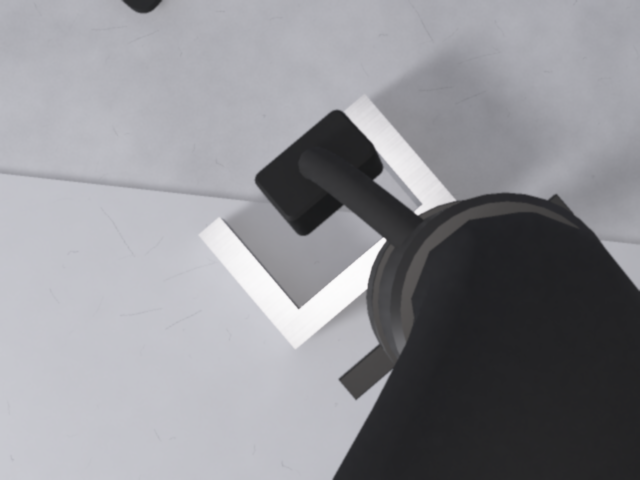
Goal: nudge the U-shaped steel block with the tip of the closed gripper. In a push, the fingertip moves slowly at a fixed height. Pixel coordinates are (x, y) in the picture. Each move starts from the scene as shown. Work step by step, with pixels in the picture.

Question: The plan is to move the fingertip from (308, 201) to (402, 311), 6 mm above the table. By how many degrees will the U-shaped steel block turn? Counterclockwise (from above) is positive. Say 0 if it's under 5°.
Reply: Center of mass: (343, 238)
Looking along the push, its line passes 1 mm right of the center of mass.
That leaves almost no lever to turn it.
Answer: 0

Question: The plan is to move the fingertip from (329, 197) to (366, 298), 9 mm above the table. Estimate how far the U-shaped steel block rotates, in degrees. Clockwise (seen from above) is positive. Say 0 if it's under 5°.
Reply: Center of mass: (343, 238)
Looking along the push, its line passes 1 mm left of the center of mass.
That leaves almost no lever to turn it.
Answer: 0

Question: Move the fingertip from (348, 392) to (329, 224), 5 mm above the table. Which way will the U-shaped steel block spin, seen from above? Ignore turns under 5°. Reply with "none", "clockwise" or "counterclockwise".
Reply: Center of mass: (343, 238)
Looking along the push, its line passes 7 mm left of the center of mass.
Pushing on the left turns it clockwise.
Answer: clockwise

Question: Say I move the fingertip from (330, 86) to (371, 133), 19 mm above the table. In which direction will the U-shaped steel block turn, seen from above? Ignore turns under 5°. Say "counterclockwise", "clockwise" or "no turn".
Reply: Center of mass: (343, 238)
Looking along the push, its line passes 49 mm left of the center of mass.
Pushing on the left turns it clockwise.
Answer: clockwise

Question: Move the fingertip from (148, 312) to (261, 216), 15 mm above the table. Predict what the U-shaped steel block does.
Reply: Center of mass: (343, 238)
Looking along the push, its line passes 39 mm left of the center of mass.
Pushing on the left turns it clockwise.
Answer: It slides, and turns clockwise by about 15° (seen from above).

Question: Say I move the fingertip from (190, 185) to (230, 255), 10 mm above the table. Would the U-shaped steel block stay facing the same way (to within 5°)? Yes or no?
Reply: Center of mass: (343, 238)
Looking along the push, its line passes 60 mm right of the center of mass.
Pushing on the right turns it counterclockwise.
Answer: No

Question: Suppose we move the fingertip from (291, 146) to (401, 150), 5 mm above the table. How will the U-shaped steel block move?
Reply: Center of mass: (343, 238)
Looking along the push, its line passes 51 mm left of the center of mass.
Pushing on the left turns it clockwise.
Answer: It slides, and turns clockwise by about 20° (seen from above).

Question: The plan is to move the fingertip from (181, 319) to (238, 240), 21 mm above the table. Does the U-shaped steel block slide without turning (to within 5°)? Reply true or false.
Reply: Center of mass: (343, 238)
Looking along the push, its line passes 46 mm left of the center of mass.
Pushing on the left turns it clockwise.
Answer: false
